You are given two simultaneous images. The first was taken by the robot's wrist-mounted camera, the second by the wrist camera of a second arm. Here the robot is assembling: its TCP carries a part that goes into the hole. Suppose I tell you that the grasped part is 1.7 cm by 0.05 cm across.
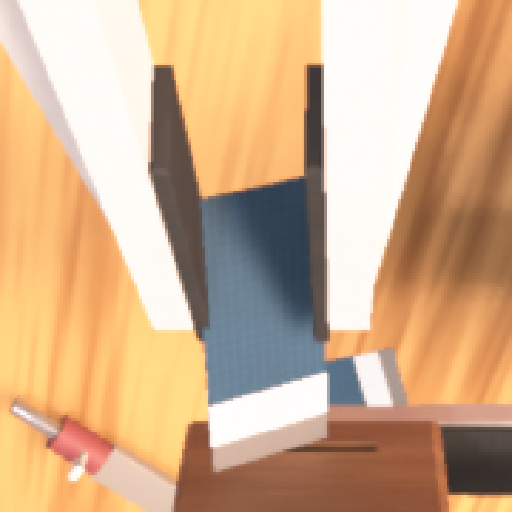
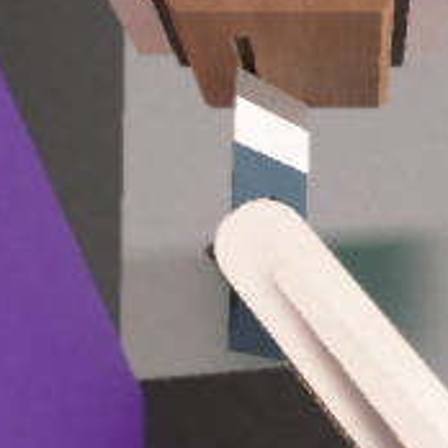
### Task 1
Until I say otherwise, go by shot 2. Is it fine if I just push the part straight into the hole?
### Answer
No. Twist the part 30 degrees clockwise, as seen from its rear end. Move the part 3 mm to the left and 5 mm nearer to the camera. Then push it straight in.
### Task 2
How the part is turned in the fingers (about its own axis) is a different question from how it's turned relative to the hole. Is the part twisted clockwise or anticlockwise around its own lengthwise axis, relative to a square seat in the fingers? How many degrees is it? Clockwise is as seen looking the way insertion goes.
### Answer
anticlockwise, 30 degrees
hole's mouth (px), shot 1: (309, 447)
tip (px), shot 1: (271, 453)
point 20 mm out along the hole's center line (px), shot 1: (306, 314)
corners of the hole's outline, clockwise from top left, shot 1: (242, 443), (376, 443), (376, 451), (241, 451)
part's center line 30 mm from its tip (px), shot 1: (262, 242)
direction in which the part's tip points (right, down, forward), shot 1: [0.01, 0.78, 0.63]
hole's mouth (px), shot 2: (248, 66)
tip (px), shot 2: (272, 87)
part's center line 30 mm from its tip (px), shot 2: (269, 304)
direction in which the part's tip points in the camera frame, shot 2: [0.00, -0.98, 0.21]
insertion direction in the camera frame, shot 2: [0.00, -0.98, 0.21]
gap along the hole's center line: 1 mm
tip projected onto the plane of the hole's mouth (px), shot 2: (273, 80)
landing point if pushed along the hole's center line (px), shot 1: (271, 459)
